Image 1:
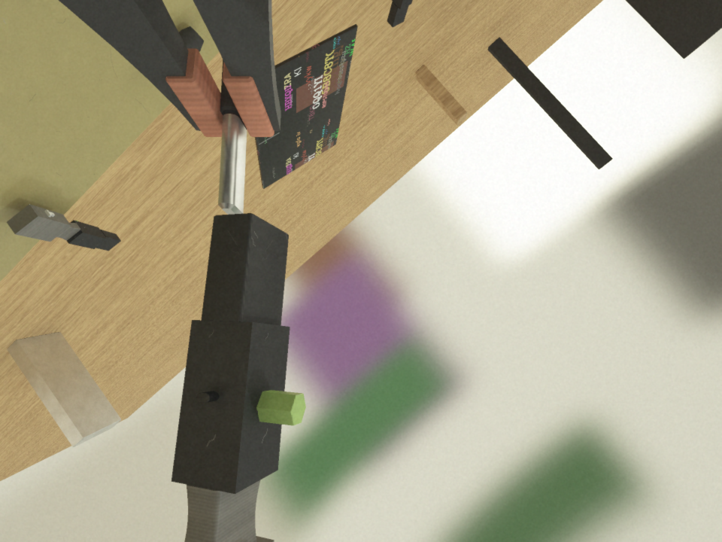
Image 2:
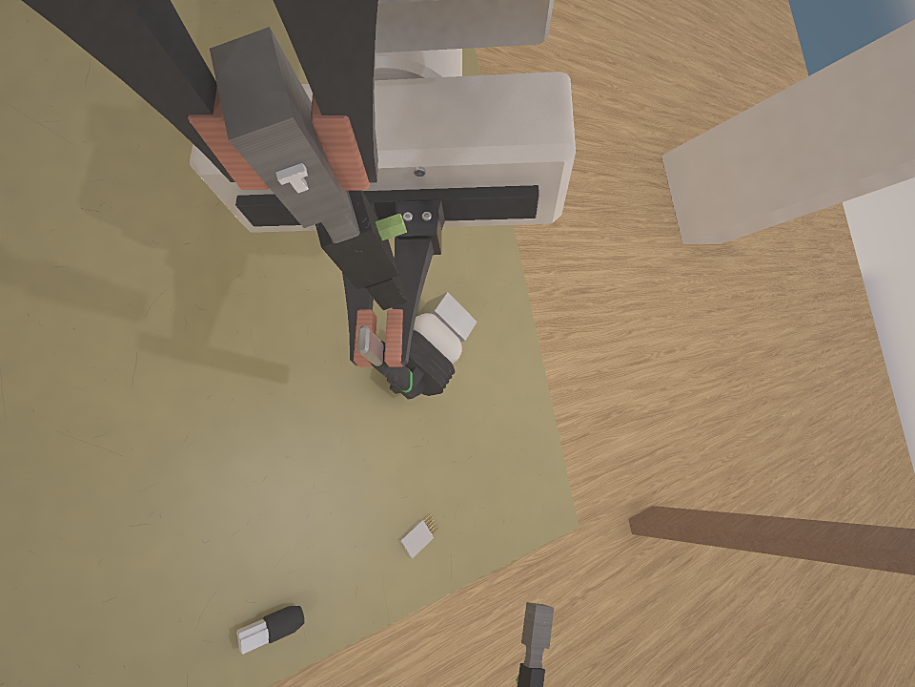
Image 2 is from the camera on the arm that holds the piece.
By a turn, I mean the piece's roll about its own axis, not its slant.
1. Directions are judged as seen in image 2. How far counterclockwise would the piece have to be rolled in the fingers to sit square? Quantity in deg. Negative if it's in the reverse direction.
-18
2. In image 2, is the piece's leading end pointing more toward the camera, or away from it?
away
